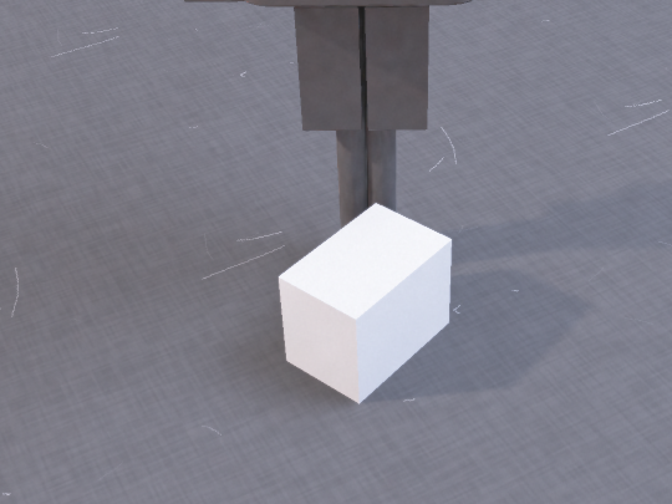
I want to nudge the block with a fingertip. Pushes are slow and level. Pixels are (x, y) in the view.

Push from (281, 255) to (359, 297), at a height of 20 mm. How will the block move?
It slides along with almost no turn.
